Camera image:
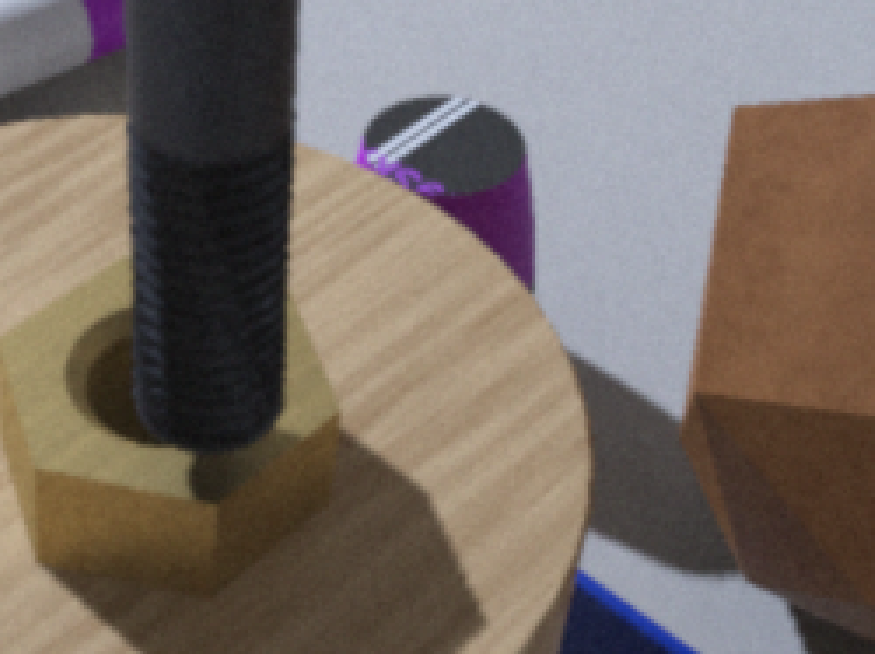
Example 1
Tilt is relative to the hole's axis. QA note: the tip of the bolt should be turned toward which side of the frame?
Left
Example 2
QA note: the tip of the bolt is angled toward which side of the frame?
Right
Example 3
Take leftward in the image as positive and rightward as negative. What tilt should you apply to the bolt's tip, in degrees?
2.0°
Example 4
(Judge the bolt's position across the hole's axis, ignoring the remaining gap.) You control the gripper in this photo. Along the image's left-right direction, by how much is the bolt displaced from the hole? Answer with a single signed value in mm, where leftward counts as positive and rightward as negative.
-3.4 mm
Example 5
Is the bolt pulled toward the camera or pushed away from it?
pulled
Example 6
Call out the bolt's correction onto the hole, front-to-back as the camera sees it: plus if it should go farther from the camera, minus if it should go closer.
+6.7 mm
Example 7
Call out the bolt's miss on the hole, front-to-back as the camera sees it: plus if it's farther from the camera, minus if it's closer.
-6.7 mm
